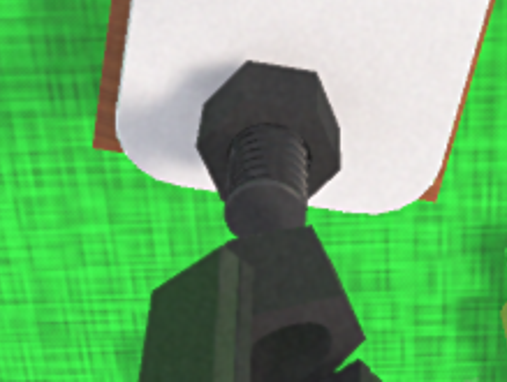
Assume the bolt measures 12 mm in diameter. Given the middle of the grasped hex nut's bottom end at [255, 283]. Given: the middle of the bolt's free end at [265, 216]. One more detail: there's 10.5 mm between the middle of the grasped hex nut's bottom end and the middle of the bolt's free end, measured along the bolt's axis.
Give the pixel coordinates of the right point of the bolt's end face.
[306, 219]
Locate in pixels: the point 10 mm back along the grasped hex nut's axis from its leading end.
[282, 357]
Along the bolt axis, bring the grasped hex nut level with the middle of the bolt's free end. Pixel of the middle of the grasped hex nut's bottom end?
[260, 221]
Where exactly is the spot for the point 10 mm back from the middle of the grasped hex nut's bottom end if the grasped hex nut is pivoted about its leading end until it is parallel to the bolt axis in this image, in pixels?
[251, 352]
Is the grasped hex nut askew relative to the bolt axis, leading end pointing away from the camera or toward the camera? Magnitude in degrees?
toward, 9°
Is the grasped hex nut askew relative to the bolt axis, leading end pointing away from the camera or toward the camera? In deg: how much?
toward, 9°
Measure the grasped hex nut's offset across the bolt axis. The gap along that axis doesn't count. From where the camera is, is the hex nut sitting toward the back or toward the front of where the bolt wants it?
back
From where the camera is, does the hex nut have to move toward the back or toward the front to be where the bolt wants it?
front
